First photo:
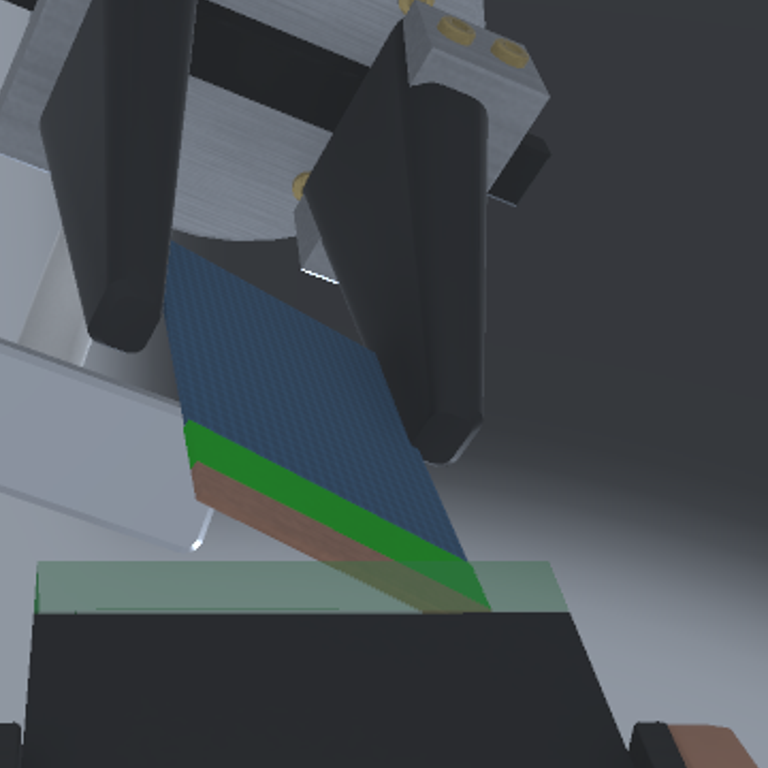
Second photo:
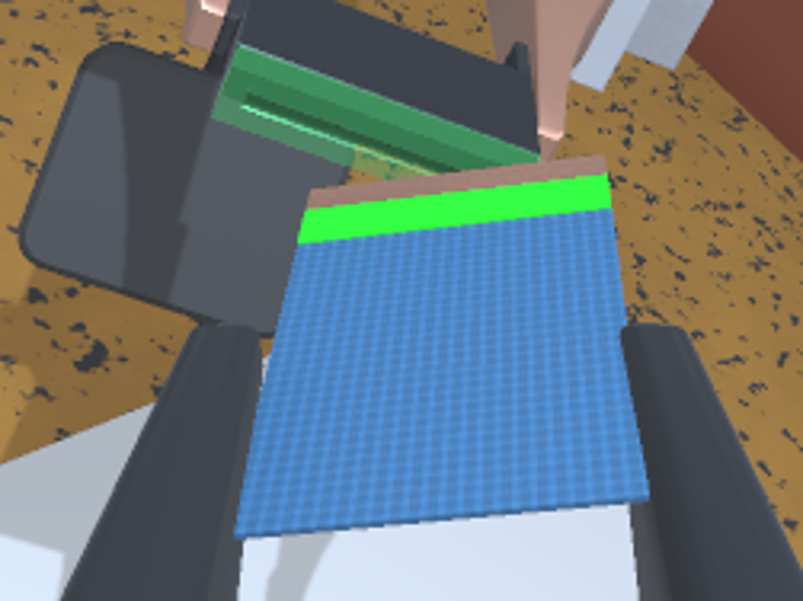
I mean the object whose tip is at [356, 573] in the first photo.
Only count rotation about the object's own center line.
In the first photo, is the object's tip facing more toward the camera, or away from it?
toward
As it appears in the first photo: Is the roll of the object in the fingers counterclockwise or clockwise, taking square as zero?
clockwise
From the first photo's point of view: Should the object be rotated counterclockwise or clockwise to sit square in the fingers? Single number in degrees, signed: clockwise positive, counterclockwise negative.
-9.3
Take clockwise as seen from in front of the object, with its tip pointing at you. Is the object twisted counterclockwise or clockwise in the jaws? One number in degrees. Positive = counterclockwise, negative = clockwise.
-9.3
